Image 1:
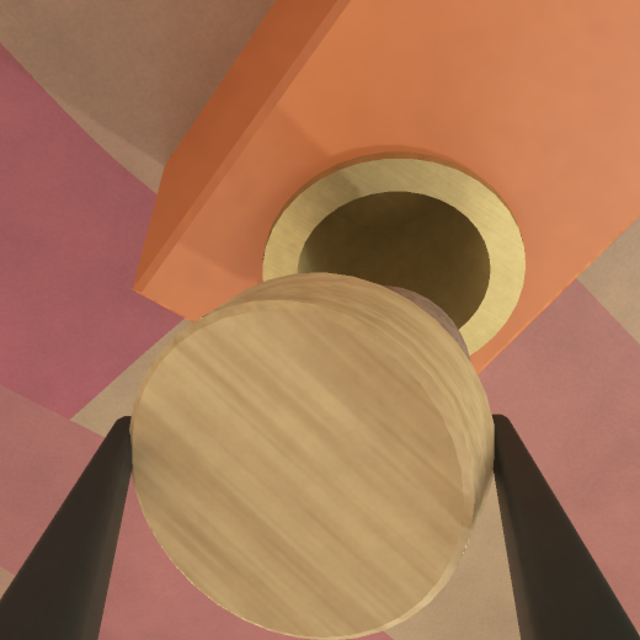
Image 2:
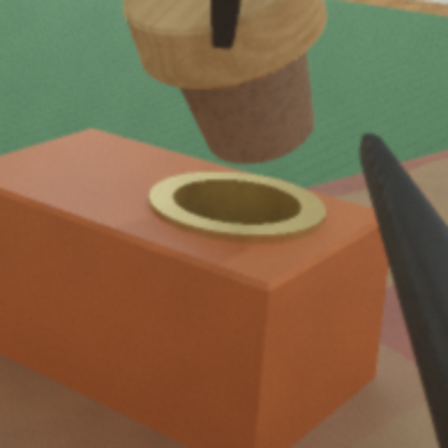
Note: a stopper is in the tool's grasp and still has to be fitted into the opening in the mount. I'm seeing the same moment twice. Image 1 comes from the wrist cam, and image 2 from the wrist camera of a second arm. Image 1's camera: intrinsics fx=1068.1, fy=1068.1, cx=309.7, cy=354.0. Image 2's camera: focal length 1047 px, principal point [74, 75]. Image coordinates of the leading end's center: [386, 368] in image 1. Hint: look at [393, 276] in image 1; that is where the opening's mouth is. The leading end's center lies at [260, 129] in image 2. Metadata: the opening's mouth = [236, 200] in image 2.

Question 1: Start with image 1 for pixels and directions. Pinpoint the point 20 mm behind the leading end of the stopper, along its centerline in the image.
[347, 413]
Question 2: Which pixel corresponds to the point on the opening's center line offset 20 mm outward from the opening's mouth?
[399, 350]
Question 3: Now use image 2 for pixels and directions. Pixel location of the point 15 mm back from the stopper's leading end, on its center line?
[245, 79]
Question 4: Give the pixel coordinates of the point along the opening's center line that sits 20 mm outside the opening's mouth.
[242, 123]
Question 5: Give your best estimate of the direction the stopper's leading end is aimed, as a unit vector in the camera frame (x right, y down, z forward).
[0.32, 0.81, 0.49]
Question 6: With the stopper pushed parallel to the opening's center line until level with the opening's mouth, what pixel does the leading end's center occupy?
[253, 204]
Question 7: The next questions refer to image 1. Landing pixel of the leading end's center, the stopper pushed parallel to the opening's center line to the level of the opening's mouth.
[382, 296]
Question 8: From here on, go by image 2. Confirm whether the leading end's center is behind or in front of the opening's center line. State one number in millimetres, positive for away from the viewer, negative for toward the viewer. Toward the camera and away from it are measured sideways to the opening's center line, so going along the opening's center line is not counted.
-1.4
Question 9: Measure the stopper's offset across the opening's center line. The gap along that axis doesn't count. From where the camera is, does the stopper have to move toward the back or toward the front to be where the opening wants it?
back
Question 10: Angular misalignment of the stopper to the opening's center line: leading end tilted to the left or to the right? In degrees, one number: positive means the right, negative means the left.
+17
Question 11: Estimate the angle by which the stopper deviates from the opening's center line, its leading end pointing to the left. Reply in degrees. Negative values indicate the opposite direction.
-17
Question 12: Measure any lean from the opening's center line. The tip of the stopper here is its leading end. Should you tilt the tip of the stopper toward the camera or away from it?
toward
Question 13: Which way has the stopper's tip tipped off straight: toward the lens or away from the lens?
Away from the lens, by 21°.
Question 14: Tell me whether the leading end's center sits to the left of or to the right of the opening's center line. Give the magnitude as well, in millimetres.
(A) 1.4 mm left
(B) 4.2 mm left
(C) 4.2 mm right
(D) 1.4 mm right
C
